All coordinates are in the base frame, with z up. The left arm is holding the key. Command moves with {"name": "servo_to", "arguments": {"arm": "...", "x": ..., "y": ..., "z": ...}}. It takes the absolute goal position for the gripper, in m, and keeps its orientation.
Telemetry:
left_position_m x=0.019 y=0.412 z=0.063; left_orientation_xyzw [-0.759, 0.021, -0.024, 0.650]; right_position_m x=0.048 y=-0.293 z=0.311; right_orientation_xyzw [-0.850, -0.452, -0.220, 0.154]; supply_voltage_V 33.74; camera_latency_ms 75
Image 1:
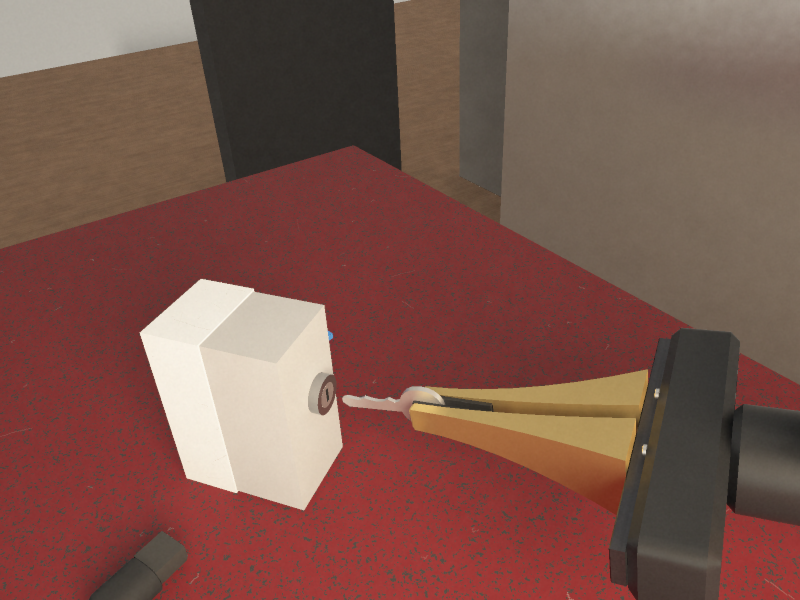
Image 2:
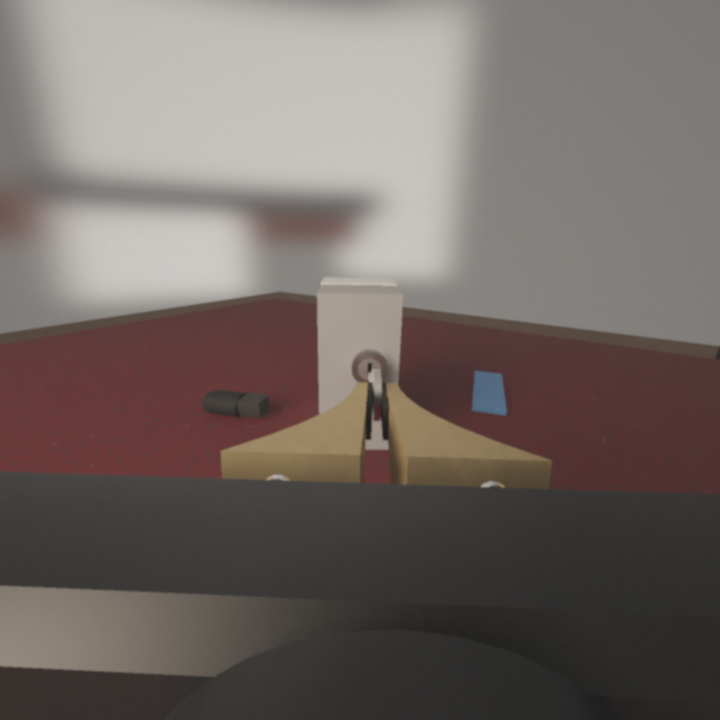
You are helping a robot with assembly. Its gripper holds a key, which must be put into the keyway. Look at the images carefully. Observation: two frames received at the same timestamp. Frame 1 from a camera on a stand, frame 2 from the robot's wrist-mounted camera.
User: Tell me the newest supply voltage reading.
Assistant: 33.74 V
